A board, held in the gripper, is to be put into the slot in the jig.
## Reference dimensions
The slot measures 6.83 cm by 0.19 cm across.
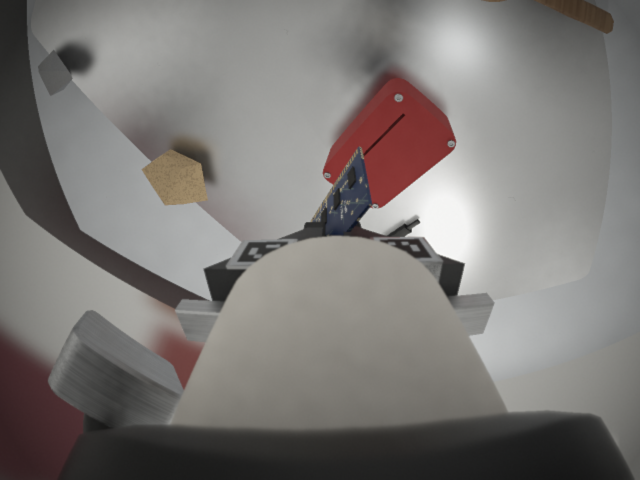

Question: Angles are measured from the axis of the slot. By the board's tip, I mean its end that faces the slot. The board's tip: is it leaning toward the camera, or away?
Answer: away
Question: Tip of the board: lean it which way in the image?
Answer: Right
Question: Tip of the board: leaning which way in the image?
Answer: Left
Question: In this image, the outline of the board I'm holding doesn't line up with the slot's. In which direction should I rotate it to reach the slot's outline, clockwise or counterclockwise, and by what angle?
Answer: Clockwise, 7°.
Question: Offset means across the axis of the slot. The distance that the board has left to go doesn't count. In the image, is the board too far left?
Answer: Yes
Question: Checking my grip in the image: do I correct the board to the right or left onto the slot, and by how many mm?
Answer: Right, 18.0 mm
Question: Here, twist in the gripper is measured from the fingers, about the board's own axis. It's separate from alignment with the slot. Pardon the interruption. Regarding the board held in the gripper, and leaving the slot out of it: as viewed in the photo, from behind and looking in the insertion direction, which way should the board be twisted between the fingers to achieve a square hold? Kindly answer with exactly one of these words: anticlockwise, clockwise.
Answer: anticlockwise
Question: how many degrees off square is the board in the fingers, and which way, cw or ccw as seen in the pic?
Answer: 27° cw
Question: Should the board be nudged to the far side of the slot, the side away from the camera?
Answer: No
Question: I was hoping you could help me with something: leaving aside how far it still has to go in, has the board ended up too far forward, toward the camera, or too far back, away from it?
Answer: back
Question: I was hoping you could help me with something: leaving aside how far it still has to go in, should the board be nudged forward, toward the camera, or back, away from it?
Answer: forward
